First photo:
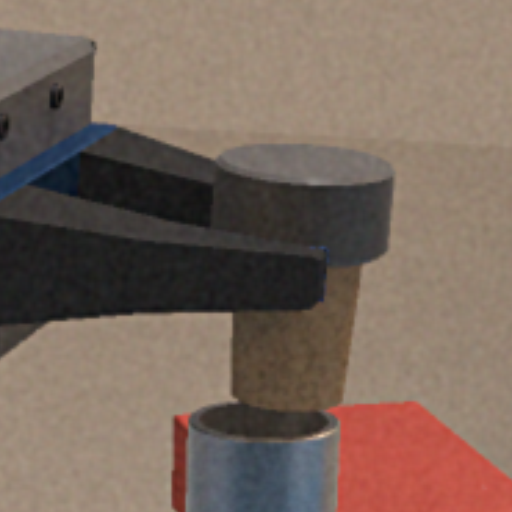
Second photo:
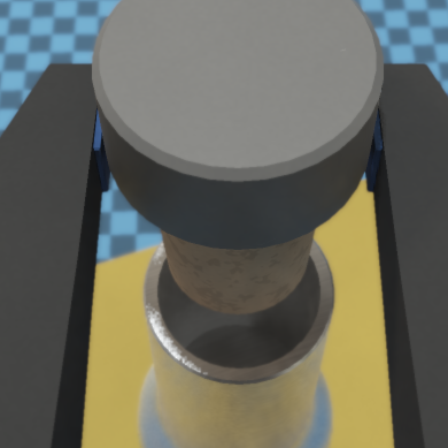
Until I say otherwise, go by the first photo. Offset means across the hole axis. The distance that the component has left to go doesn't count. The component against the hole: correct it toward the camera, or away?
away

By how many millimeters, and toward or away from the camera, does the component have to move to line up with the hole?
0.7 mm away from the camera.

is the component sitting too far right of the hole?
yes

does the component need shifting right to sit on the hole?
no

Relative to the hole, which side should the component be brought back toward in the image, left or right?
Left

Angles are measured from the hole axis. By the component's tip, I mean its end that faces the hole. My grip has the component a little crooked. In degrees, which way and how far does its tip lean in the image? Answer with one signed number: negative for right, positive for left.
2°

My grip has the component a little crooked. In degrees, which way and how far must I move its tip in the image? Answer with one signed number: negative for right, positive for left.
-2°
